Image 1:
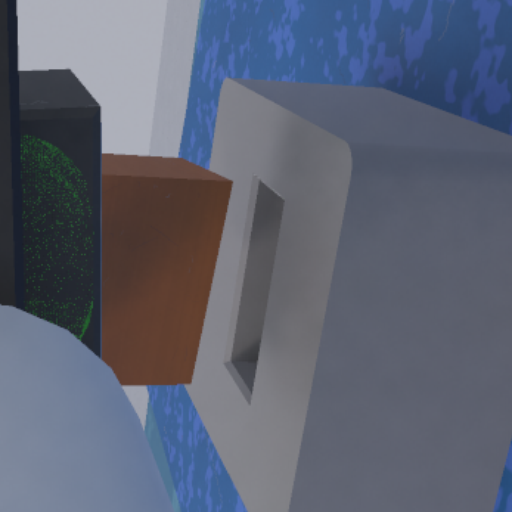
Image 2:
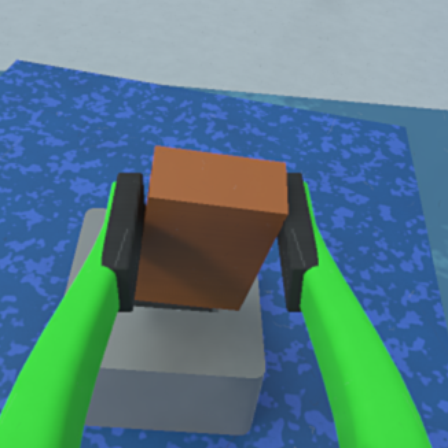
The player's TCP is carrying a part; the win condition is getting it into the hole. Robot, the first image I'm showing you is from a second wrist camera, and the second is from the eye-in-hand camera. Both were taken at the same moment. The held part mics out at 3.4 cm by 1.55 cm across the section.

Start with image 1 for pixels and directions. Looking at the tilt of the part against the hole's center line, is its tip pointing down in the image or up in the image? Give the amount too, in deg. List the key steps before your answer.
Tip at (186, 269)
10 mm back along its center line: (132, 268)
If it were straight, that would be at (125, 265)
The difference has a component of 2.5 px down in the image
At about 6.15 px/mm, that's 2.5 / 6.15 = 0.4 mm
Its back end leans asin(0.4 / 10) = 2° that way, so its tip points up in the image
=> 2 degrees up
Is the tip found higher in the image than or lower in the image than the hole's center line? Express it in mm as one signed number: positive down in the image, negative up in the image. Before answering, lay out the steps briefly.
Tip at (186, 269), hole at (251, 287)
Gap along the axis ≈ 14.6 mm
Pushed straight in, it lands at (274, 275)
Its miss has a component of 13.5 px up in the image
Scale that way ≈ 5.87 px/mm
Offset = 13.5 / 5.87 = 2.3 mm
=> -2.3
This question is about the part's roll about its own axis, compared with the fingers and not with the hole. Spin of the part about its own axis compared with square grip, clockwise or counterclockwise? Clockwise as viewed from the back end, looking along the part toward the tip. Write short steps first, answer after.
Across its tip, its midline runs from (167, 364) to (206, 169)
Square in the fingers, that would run from (169, 366) to (204, 168)
So it's rolled about 2° clockwise
=> Clockwise
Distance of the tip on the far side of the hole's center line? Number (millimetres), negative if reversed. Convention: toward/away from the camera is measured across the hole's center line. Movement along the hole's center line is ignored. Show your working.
Image 1: tip at (186, 269), hole at (251, 287)
Image 2: tip at (187, 282), hole at (168, 288)
Let g be the gap along the axis, d the offset away from image 1's camera, and s the offset downward in image 1
s ≈ -2.3 mm
In image 1 it looks 10.4 mm out along the axis: 0.95 g + 0.3 d = 10.4
In image 2 it looks 2.3 mm out along the axis: 0.68 g + 0.69 d - 0.24 s = 2.3
Solving: g = 14.7 mm, d = -12.0 mm
=> -12.0
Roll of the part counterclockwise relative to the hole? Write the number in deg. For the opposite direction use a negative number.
0
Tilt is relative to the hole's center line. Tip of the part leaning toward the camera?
No
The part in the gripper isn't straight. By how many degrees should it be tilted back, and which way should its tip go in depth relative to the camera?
18°, tip toward the camera
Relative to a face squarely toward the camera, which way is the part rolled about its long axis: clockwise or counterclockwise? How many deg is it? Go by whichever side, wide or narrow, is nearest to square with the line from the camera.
19 degrees clockwise
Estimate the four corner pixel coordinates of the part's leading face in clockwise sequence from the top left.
(181, 157), (233, 181), (191, 384), (145, 346)
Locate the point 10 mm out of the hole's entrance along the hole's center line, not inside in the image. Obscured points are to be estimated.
(195, 283)
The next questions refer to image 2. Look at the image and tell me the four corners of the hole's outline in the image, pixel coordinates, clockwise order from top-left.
(120, 267), (218, 274), (218, 310), (115, 303)
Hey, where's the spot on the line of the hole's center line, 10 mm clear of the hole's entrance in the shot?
(170, 267)
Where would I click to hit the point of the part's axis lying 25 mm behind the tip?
(199, 246)
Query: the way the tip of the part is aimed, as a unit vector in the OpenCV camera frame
[-0.16, 0.61, 0.77]
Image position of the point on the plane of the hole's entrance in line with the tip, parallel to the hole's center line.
(183, 312)
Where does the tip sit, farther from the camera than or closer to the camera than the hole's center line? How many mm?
10.1 mm closer
